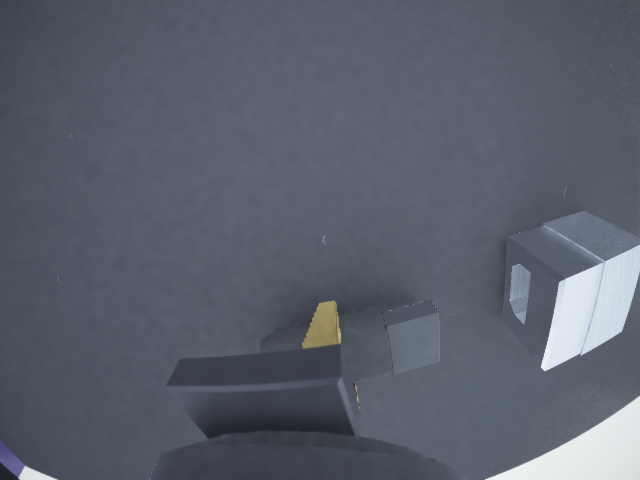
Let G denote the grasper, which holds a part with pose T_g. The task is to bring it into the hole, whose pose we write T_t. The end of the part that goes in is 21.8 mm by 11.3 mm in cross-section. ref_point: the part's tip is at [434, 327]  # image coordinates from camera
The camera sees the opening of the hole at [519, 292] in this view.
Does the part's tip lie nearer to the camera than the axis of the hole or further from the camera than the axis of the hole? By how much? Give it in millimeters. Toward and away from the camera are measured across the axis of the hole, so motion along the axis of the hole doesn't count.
Nearer, 0.7 mm
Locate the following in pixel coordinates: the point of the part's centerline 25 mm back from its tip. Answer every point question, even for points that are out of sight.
[360, 347]
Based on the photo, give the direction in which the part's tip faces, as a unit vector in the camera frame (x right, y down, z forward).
[0.97, -0.23, -0.03]
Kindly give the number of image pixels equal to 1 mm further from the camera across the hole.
1.3
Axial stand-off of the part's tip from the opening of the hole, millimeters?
34.7 mm
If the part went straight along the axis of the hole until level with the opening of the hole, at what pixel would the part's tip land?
[522, 298]
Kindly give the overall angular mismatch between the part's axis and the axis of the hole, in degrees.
0 degrees
